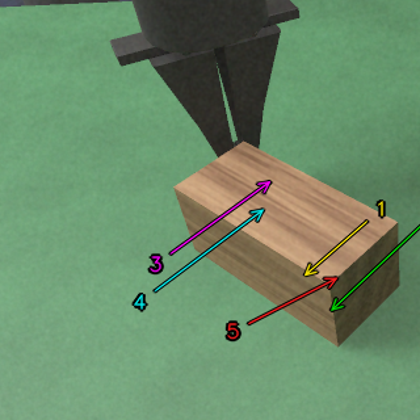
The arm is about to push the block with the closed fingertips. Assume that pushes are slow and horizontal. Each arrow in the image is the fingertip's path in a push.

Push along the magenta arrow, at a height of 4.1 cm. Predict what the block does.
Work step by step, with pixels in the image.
The push goes from [170, 253] to [269, 182].
In the image, it goes mostly right.
The center of mass is at [287, 237]. Projected to the push's height, it's at [282, 212].
The push's line passes above the center of mass.
Pushing right, above the center of mass, turns it clockwise.
Answer: It slides, and turns clockwise by about 40° (seen from above).
